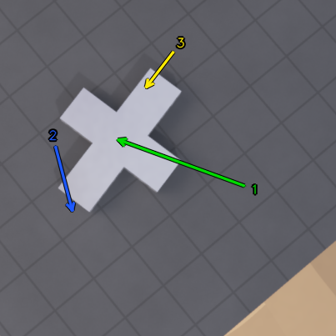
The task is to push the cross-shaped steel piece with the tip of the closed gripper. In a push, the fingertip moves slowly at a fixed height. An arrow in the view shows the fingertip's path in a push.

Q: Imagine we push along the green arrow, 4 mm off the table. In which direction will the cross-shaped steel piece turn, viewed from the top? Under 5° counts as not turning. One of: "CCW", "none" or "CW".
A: none
